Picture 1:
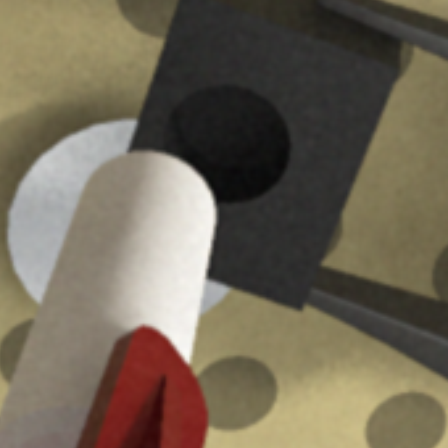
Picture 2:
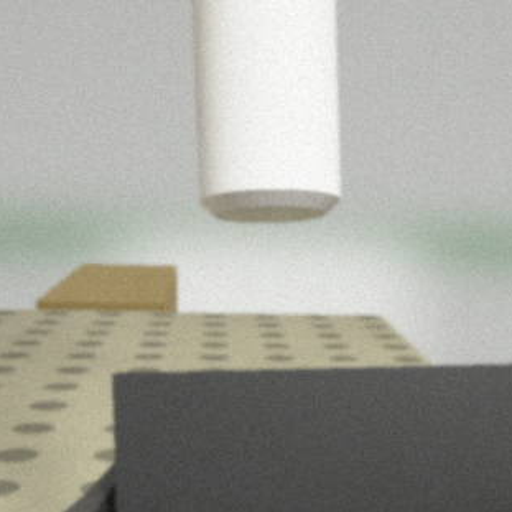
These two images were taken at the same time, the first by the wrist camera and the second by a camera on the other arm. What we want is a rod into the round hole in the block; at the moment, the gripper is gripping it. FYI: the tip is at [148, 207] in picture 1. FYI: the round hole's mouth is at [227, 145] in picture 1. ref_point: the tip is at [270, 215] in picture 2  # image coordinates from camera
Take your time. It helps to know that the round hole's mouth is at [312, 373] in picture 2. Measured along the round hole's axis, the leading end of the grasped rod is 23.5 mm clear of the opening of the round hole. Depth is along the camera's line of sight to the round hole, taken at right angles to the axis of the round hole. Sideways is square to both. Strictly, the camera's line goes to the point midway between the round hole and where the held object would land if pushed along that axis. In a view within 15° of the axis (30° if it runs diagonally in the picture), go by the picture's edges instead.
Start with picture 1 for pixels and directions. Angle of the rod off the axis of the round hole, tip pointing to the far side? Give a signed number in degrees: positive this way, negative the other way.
-0.5
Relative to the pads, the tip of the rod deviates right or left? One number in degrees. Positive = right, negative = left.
-1.1
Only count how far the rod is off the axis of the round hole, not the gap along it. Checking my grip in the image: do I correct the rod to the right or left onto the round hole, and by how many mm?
Right, 9 mm
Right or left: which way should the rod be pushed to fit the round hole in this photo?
It should be pushed to the right.
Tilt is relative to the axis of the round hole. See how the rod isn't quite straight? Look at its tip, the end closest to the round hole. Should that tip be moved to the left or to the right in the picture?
Right
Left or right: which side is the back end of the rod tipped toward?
Right
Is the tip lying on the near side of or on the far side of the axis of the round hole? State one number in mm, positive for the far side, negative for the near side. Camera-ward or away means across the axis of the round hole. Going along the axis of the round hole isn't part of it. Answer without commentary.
5
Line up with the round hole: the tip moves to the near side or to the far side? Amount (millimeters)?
Near side, 5 mm
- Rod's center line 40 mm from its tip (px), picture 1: [114, 334]
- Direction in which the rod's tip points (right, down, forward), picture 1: [-0.05, -0.44, 0.90]
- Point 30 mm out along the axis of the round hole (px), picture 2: [306, 154]
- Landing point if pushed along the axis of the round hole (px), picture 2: [275, 375]
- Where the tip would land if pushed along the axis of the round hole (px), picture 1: [170, 152]
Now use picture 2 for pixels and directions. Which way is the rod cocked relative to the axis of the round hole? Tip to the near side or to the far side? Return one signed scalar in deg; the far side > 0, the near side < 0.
2.4
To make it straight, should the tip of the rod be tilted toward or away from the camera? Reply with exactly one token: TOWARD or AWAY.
TOWARD
